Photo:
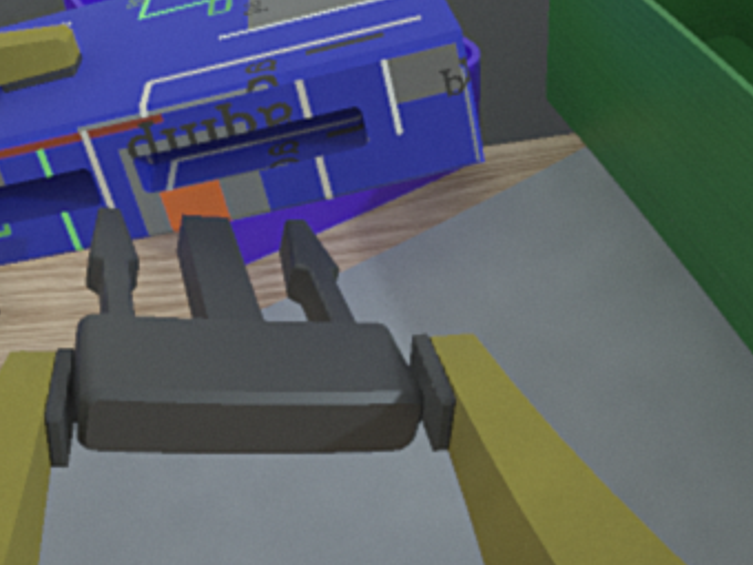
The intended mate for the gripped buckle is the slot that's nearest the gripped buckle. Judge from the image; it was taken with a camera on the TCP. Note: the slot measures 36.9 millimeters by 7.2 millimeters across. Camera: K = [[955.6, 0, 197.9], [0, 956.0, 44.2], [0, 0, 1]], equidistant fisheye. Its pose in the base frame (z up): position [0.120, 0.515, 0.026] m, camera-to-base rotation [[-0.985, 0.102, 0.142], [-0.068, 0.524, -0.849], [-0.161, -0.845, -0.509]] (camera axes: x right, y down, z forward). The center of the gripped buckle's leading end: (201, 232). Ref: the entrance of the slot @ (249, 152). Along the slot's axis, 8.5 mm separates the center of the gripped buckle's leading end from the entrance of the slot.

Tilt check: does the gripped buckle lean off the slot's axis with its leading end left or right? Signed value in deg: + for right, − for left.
-11
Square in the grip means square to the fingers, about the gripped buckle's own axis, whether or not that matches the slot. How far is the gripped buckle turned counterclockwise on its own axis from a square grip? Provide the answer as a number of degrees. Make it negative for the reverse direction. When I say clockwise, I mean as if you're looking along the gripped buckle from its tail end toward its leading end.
-9
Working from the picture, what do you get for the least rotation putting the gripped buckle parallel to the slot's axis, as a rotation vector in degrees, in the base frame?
[-1, 2, -11]
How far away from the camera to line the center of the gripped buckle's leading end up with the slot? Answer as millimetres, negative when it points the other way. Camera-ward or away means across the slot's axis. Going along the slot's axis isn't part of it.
-10.1
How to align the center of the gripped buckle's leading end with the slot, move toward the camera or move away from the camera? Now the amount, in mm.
10.1 mm toward
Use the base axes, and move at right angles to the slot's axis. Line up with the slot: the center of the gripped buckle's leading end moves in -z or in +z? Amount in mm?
8.4 mm +z
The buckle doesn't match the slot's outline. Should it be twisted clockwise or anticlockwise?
anticlockwise
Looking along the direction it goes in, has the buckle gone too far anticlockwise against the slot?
No
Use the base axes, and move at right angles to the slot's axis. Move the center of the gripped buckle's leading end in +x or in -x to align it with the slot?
-x
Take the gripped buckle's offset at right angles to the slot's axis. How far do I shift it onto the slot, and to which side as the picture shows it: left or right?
6.5 mm to the right
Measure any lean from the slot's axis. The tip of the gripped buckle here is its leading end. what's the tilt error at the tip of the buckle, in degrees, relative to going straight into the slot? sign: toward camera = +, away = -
-4°
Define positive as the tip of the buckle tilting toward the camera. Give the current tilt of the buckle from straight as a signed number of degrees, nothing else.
-4
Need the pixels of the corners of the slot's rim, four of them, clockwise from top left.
(130, 157), (360, 104), (370, 145), (144, 196)
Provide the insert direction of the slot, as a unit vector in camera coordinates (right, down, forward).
[0.06, -0.36, 0.93]
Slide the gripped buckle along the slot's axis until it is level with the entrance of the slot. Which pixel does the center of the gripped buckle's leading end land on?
(204, 204)
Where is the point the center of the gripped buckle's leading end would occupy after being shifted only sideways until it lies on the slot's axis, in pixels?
(249, 178)
